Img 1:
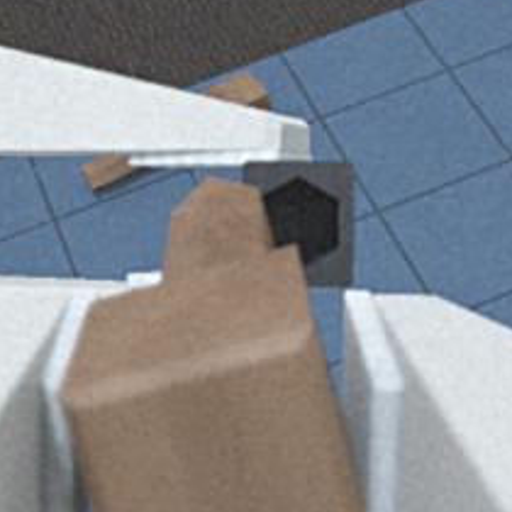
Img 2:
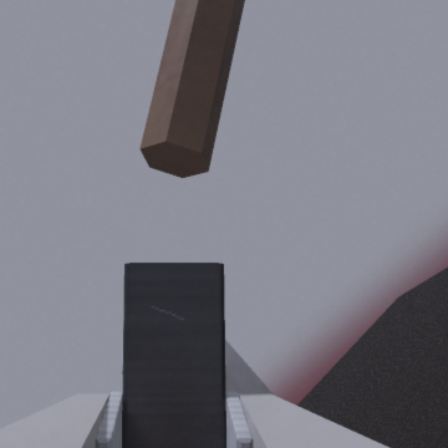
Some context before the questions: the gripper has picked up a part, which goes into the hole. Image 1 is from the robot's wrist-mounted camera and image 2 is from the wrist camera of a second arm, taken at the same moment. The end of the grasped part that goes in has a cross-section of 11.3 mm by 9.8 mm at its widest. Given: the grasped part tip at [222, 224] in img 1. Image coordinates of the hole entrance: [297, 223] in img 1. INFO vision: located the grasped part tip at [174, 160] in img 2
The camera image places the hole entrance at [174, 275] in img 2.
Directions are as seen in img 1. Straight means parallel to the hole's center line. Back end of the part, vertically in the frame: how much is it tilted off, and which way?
12°, down
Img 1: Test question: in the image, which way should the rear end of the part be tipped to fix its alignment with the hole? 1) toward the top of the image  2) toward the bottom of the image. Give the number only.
1
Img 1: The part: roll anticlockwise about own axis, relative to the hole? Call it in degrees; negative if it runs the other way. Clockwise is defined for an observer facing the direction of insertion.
16
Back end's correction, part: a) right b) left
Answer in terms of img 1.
b
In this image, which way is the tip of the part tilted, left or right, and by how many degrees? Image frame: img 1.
Left, 3 degrees
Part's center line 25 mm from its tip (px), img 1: [221, 282]
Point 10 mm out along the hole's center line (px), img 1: [297, 224]
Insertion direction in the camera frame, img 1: [0.03, 0.01, 1.00]
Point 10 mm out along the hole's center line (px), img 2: [174, 216]
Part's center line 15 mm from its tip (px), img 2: [193, 76]
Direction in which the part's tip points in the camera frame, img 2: [-0.20, 0.95, -0.24]
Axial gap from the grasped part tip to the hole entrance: 16 mm
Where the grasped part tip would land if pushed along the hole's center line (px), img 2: [174, 260]
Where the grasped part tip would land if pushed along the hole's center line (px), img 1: [229, 223]
